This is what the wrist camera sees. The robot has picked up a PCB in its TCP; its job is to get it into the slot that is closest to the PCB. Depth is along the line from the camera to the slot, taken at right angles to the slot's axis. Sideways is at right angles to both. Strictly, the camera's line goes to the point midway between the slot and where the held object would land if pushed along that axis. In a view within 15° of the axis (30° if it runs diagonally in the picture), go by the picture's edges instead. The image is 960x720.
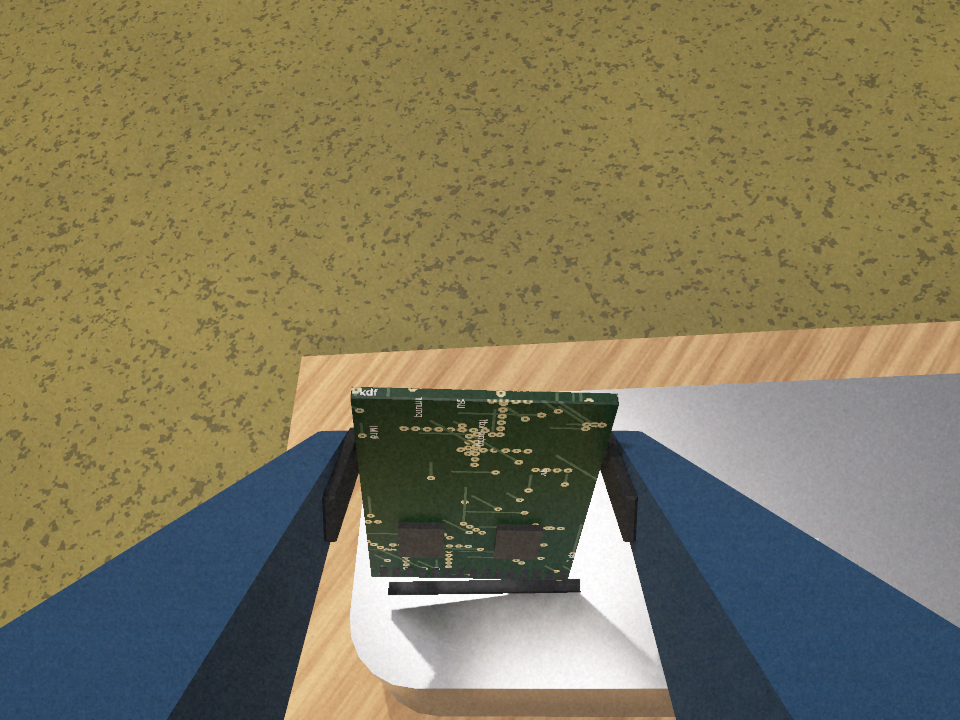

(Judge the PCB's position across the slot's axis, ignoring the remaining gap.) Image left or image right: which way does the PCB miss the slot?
Image left
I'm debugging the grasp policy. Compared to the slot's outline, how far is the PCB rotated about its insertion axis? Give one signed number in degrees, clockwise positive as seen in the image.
-2°
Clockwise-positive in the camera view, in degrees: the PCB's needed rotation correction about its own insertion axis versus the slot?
2°
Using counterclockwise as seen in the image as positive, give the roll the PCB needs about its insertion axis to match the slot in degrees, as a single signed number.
-2
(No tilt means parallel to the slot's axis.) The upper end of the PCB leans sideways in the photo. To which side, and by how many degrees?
Right, 12°
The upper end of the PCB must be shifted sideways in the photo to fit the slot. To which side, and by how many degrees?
Left, 12°
